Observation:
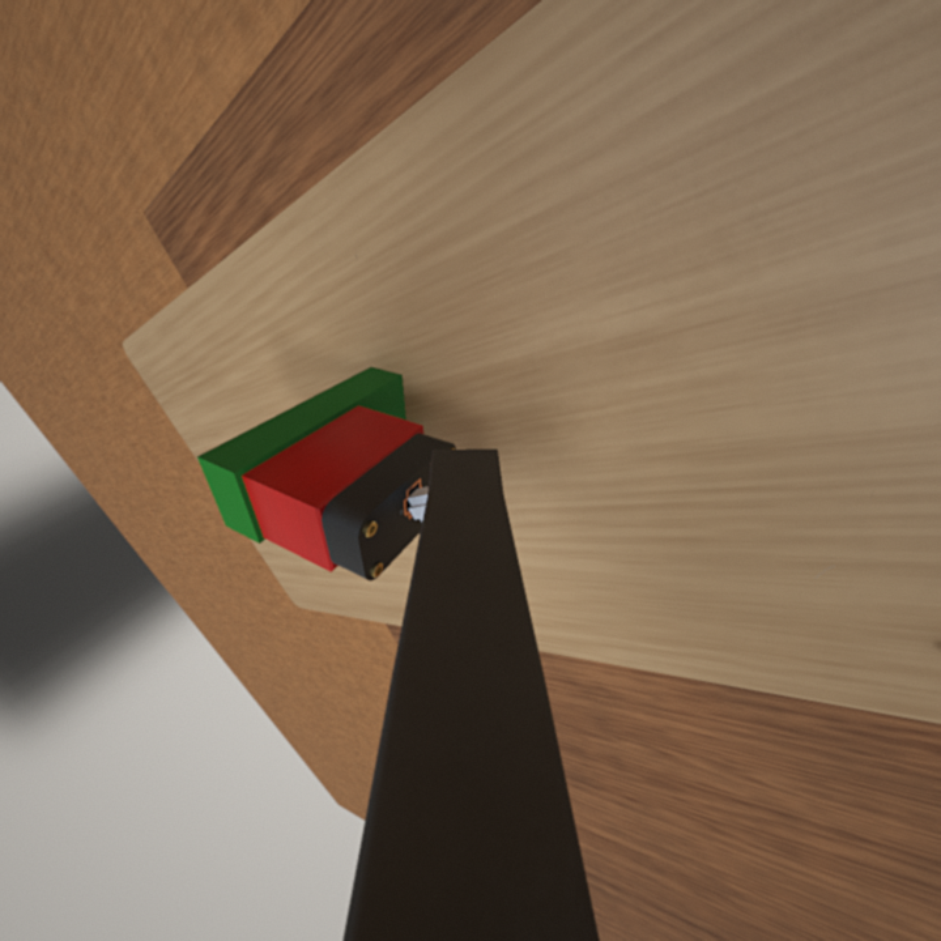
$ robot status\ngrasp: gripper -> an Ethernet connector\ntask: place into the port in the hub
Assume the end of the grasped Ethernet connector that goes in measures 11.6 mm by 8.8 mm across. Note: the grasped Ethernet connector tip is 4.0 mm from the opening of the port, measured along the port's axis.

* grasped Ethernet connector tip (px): [419, 505]
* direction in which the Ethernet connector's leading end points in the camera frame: [-0.76, 0.17, 0.63]
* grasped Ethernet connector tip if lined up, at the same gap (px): [422, 502]
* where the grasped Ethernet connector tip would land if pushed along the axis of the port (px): [410, 502]
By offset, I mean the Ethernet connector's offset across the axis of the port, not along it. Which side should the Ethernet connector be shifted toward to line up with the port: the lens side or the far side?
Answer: the far side
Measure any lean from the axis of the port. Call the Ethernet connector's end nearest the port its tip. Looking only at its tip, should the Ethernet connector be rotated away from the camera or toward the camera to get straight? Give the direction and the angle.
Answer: Toward the camera, 23°
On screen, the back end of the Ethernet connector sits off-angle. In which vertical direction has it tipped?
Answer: Up
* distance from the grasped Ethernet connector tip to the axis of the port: 2.6 mm
